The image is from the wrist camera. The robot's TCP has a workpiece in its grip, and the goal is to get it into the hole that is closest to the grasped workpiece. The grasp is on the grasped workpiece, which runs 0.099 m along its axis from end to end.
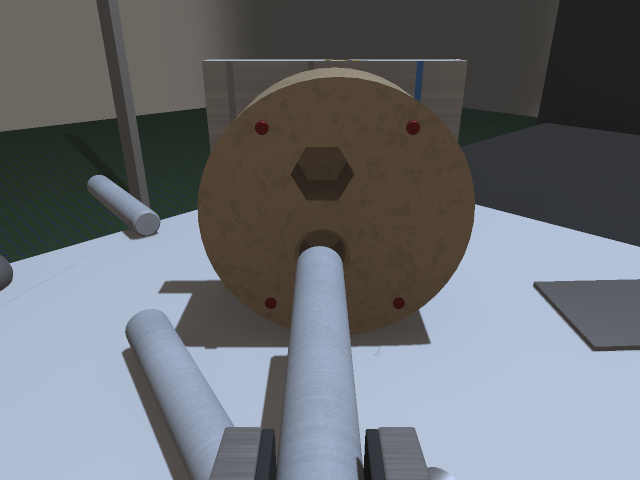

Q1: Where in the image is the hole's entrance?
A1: (322, 255)
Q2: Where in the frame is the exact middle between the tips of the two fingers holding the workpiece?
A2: (319, 466)
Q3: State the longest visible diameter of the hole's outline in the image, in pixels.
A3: 47
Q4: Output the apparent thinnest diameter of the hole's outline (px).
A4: 42
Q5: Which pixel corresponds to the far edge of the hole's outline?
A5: (322, 276)
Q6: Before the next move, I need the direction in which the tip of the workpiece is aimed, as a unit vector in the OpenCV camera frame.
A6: [0.00, -0.41, 0.91]
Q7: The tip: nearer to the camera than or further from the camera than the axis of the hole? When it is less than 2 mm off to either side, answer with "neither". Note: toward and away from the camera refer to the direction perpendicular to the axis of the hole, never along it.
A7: neither
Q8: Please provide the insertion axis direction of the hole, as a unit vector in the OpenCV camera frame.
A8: [0.00, -0.41, 0.91]
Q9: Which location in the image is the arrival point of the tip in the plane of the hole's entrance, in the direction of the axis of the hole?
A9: (319, 256)
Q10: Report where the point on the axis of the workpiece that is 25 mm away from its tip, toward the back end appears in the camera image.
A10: (319, 302)
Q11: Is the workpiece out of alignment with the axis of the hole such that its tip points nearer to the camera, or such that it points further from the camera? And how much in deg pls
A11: 0°
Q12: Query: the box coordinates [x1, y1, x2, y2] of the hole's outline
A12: [298, 233, 345, 275]
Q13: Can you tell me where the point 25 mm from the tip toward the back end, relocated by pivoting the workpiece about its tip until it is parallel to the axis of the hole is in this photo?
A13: (319, 303)
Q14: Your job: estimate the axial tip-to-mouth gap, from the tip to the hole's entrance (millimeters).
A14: 7.5
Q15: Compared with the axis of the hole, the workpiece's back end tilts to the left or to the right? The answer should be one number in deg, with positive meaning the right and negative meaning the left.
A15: 0
